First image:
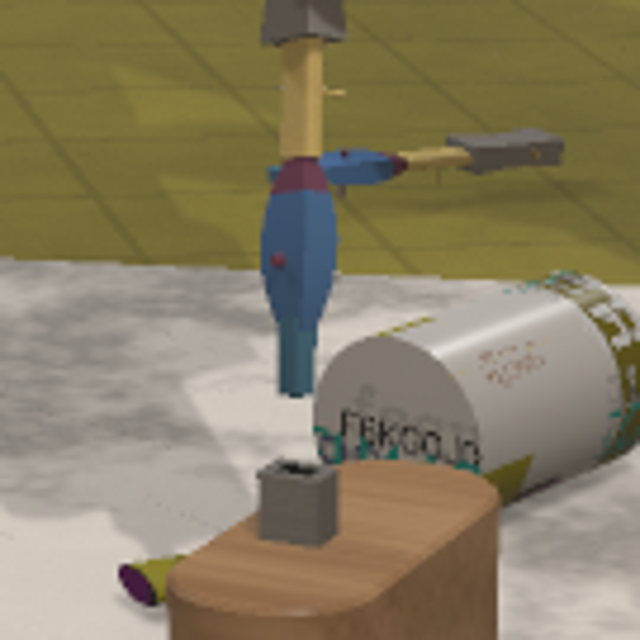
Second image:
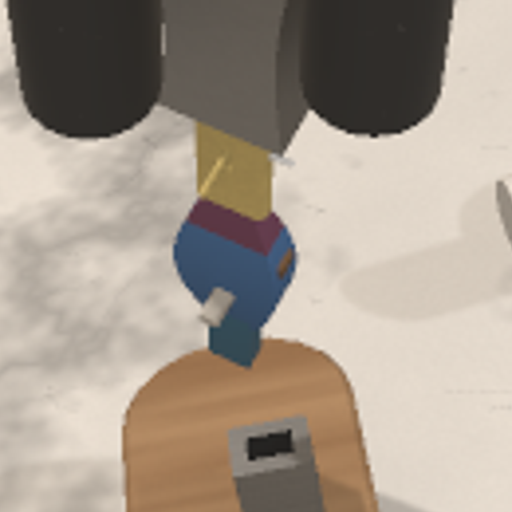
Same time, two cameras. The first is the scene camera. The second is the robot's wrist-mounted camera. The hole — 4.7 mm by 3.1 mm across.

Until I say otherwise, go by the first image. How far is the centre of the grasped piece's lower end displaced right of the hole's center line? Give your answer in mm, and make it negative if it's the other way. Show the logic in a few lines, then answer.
Tip at (295, 396), hole at (298, 470)
Gap along the axis ≈ 10.4 mm
Pushed straight in, it lands at (296, 479)
Its miss has a component of 1.5 px left
Scale that way ≈ 8.35 px/mm
Offset = 1.5 / 8.35 = 0.2 mm
Answer: -0.2
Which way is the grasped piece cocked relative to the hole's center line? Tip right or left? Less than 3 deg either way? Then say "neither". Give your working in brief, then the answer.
Tip at (295, 396)
30 mm back along its center line: (301, 142)
If it were straight, that would be at (293, 146)
The difference has a component of 8.0 px right
At about 8.63 px/mm, that's 8.0 / 8.63 = 0.9 mm
Its tail end leans asin(0.9 / 30) = 2° that way, so its tip points left
Answer: neither
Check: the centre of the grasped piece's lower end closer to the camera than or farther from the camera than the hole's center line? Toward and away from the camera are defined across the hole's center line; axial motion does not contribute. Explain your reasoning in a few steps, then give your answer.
The first image: tip at (295, 396), hole at (298, 470)
The second image: tip at (235, 350), hole at (269, 445)
Let g be the gap along the axis, d the offset away from the first image's camera, and s the offset to the right in the first image
s ≈ -0.2 mm
In the first image it looks 8.8 mm out along the axis: 0.95 g + 0.31 d = 8.8
In the second image it looks 9.6 mm out along the axis: 0.7 g - 0.67 d - 0.27 s = 9.6
Solving: g = 10.4 mm, d = -3.4 mm
Answer: closer
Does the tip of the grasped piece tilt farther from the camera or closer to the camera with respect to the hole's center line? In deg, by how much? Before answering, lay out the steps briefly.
If it were straight, the grasped piece would be seen about 73° from end-on
It's seen about 94° from end-on
Its tail end leans 94 - 73 = 21° farther from the camera, so its tip points closer to the camera
Answer: 21 deg closer
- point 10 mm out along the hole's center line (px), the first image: (297, 390)
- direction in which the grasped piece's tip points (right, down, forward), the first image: [-0.03, 1.00, 0.07]
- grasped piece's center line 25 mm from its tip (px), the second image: (234, 216)
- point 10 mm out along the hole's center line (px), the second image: (253, 373)
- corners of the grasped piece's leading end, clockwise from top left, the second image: (222, 329), (261, 347), (249, 370), (209, 352)
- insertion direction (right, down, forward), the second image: [0.17, 0.82, 0.55]
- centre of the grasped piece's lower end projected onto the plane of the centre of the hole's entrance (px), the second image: (253, 424)
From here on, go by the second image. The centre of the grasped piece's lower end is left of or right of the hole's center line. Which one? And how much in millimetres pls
1.1 mm left
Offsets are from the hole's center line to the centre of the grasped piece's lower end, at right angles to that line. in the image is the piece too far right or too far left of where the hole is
too far left
